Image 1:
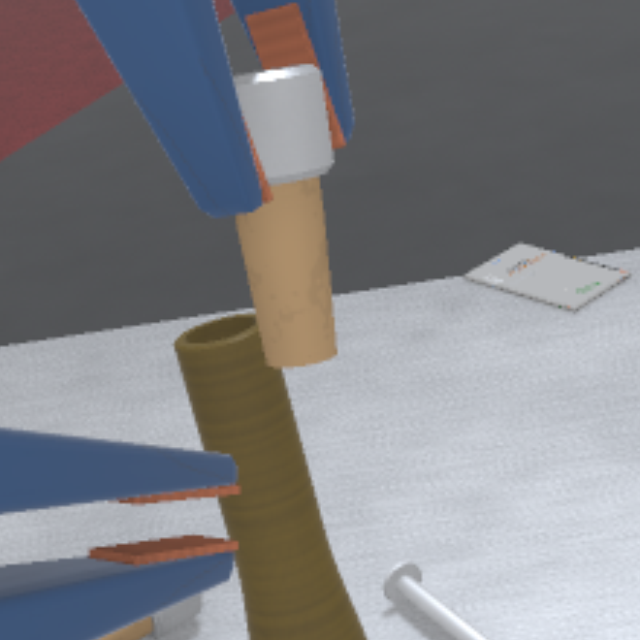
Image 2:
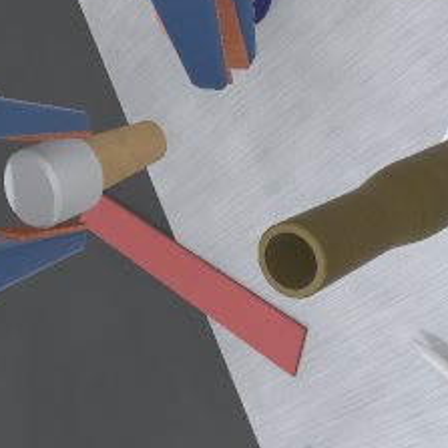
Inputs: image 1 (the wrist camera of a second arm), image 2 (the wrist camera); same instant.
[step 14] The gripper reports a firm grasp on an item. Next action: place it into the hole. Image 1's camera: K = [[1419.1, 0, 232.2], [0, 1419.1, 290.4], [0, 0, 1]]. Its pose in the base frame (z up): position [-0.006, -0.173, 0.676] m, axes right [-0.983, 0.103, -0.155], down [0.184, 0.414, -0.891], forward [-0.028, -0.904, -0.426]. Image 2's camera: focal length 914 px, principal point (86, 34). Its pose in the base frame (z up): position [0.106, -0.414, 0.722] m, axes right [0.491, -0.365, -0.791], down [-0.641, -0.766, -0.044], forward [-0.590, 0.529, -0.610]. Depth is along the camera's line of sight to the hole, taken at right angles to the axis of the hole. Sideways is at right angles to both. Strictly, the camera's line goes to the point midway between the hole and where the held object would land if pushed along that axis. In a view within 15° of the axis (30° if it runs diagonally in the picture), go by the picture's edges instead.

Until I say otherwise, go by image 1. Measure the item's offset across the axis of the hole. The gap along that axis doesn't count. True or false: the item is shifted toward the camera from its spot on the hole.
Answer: True

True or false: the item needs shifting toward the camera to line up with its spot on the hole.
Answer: False

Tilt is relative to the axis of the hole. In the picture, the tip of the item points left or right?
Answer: left

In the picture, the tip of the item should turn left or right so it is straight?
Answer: right

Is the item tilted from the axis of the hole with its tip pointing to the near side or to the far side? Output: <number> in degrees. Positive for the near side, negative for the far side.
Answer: 4

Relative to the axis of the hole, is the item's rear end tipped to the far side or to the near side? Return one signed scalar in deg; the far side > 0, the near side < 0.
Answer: 4

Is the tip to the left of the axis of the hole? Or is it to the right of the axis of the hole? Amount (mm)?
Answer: Right, 9.9 mm

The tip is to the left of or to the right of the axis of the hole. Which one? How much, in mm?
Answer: Right, 9.9 mm
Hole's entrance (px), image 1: (220, 329)
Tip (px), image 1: (301, 358)
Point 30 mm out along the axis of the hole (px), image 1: (168, 140)
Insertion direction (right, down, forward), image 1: [0.26, 0.94, 0.23]
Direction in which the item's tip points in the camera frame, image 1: [0.16, 0.97, 0.17]
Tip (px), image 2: (150, 140)
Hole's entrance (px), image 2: (290, 260)
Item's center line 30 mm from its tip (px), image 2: (52, 181)
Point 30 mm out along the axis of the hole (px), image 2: (205, 304)
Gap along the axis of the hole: 3.2 mm
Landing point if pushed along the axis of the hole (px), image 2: (159, 138)
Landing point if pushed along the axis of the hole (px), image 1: (308, 381)

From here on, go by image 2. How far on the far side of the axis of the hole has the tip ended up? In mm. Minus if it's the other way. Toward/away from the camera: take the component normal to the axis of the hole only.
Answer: 20.1

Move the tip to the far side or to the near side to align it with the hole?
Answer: Near side
